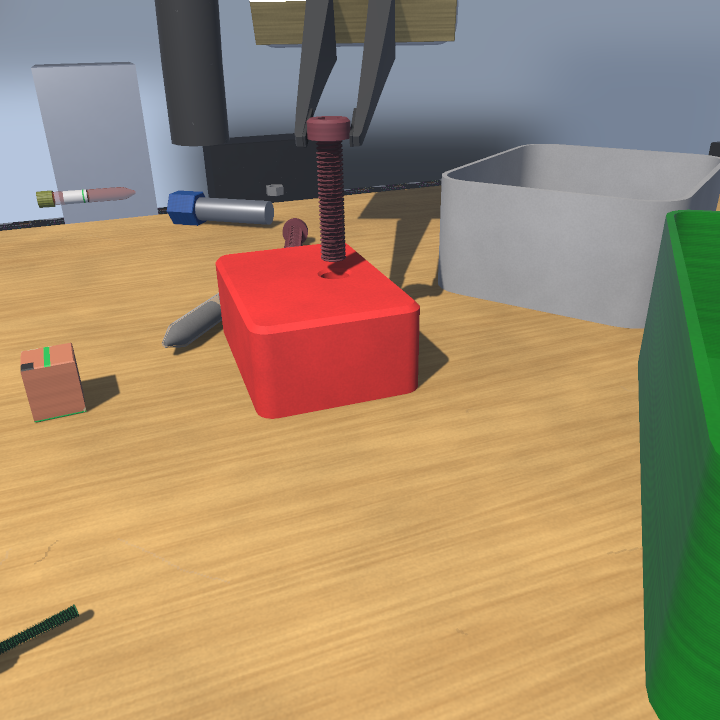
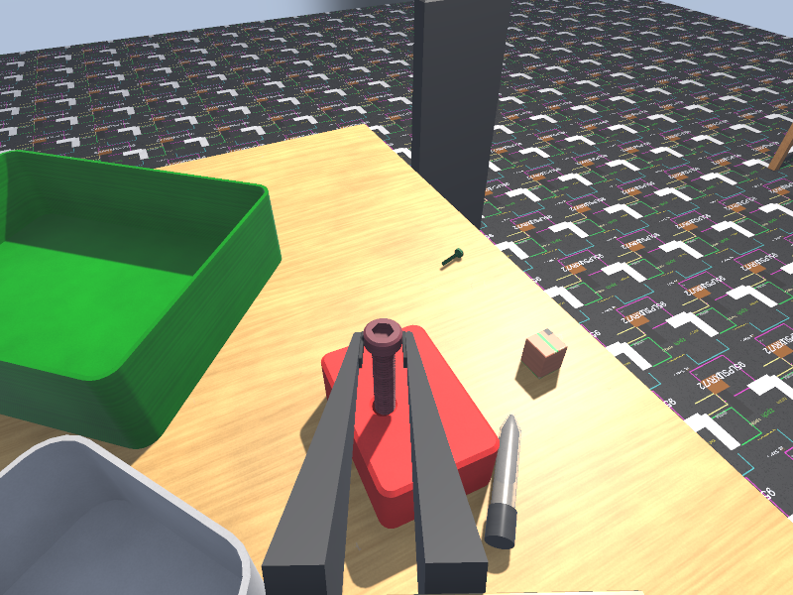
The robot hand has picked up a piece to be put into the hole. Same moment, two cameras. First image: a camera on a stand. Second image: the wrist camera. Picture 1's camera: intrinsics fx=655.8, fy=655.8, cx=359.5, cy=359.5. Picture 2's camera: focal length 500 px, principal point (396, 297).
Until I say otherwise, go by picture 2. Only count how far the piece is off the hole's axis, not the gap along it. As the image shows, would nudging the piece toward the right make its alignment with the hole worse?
Yes

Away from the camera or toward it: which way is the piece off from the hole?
toward

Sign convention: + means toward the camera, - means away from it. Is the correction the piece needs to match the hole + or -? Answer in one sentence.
The correction is -.
